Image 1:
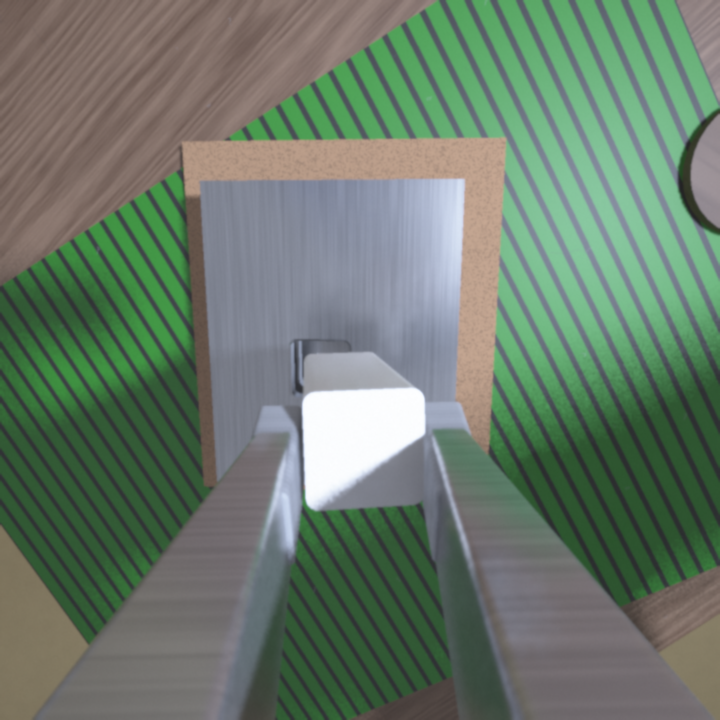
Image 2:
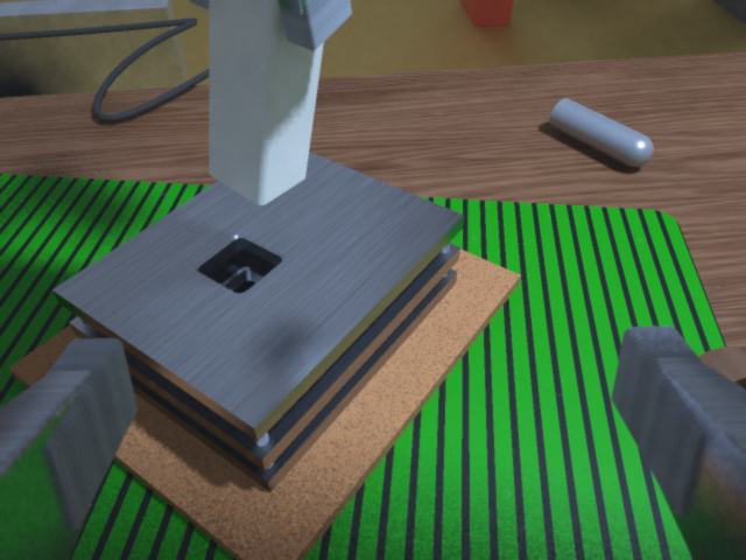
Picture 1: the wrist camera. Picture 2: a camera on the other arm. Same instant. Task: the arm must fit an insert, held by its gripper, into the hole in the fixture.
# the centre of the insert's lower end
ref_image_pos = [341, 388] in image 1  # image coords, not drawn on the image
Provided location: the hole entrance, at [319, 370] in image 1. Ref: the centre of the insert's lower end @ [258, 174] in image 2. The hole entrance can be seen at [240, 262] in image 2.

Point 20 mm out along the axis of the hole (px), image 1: [312, 381]
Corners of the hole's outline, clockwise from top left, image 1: [290, 341], [349, 342], [349, 399], [291, 398]
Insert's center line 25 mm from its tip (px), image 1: [347, 403]
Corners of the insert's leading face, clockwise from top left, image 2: [205, 172], [255, 144], [308, 176], [261, 207]
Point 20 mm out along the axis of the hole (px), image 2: [231, 223]
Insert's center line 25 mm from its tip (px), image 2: [262, 111]
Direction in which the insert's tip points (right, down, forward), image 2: [-0.18, 0.69, 0.70]
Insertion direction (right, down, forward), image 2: [0.01, 0.72, 0.70]
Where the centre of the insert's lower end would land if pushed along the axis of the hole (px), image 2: [273, 270]
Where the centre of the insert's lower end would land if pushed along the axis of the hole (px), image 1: [352, 361]

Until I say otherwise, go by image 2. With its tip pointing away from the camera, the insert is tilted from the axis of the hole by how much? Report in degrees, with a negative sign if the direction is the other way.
4

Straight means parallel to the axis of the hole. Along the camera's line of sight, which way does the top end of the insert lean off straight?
Toward the camera

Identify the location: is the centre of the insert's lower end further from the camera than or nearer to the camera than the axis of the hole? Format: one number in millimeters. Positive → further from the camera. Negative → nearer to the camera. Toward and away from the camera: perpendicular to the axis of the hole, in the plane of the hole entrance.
-8.2

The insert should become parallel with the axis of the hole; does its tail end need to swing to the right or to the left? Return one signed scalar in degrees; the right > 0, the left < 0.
-10

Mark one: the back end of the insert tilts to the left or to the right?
right

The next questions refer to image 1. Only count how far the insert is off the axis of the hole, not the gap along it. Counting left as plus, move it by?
14.3 mm

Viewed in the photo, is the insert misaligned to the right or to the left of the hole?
Right
